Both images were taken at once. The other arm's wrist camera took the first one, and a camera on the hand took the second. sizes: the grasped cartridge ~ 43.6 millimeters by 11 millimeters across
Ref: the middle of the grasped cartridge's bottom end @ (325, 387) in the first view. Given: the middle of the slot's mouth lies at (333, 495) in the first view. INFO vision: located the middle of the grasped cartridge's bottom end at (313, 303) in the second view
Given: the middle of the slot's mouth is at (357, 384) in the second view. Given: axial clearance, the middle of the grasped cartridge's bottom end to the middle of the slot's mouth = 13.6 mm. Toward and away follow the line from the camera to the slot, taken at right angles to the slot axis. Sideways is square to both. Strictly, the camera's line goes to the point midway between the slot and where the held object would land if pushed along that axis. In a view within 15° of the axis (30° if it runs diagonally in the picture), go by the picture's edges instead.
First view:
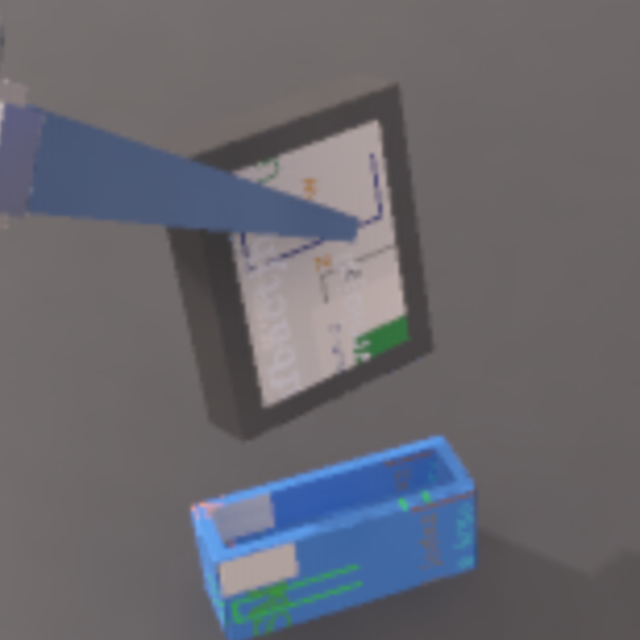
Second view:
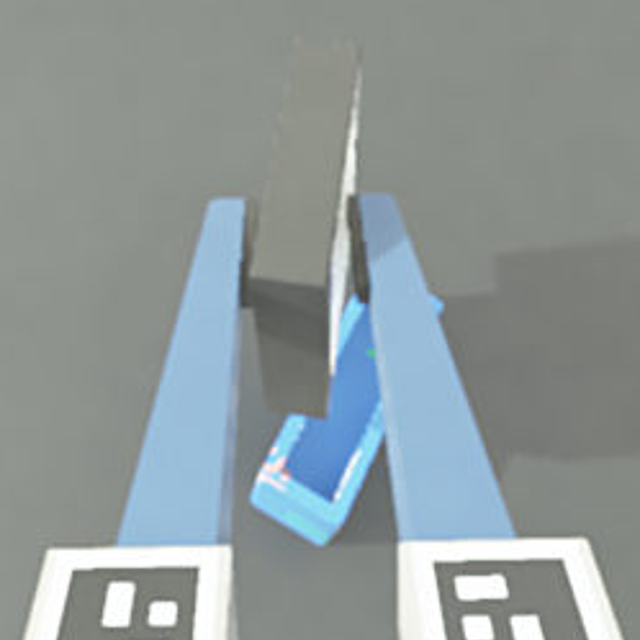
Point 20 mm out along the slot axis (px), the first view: (323, 409)
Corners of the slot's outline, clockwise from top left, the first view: (207, 509), (434, 445), (457, 481), (225, 549)
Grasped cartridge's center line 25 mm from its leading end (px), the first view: (303, 263)
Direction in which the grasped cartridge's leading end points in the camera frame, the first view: [0.09, 0.85, 0.52]
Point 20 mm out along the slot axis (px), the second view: (376, 349)
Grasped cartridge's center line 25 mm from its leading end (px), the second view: (311, 239)
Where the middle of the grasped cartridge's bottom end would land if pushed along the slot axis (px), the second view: (304, 328)
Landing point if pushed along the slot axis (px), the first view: (331, 444)
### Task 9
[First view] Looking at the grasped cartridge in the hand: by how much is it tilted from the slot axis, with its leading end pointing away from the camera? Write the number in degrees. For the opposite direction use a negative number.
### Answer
-9.1
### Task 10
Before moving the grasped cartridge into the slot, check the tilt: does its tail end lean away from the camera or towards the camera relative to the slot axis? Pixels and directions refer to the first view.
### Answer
Away
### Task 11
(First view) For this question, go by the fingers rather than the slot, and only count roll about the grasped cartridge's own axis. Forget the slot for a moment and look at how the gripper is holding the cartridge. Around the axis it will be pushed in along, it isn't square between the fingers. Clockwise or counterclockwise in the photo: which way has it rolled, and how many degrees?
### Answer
clockwise, 10.3 degrees
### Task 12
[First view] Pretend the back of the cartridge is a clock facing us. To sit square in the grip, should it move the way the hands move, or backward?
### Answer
It should move backward, 10.3°.
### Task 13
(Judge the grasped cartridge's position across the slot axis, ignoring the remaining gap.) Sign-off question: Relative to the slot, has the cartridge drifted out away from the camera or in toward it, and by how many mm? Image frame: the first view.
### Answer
Out away from the camera, 15 mm
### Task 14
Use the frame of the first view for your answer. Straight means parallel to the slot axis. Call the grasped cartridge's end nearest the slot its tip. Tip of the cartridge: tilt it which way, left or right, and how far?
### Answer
3.0° to the left
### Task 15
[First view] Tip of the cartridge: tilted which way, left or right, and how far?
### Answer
3.0° to the right
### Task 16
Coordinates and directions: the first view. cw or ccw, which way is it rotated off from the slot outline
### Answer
ccw
